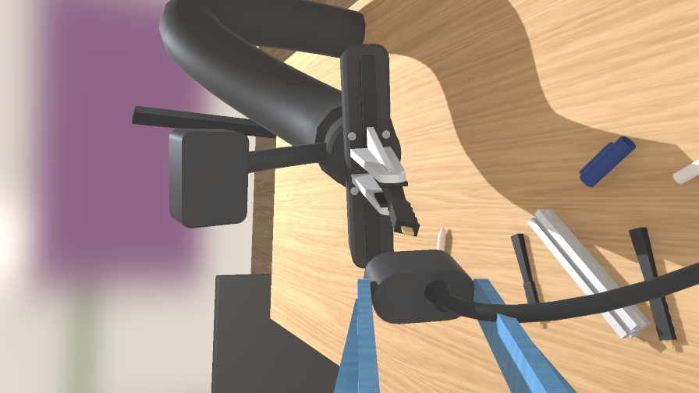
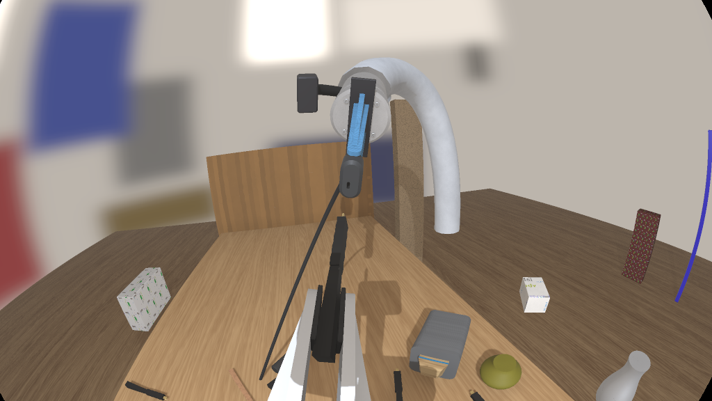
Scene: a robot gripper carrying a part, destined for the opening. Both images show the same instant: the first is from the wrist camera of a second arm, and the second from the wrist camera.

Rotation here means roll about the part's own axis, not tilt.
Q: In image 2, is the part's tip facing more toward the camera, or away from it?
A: away

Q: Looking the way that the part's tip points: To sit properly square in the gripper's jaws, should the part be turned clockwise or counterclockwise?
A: clockwise

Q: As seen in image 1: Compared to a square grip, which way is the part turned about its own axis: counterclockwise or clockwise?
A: clockwise
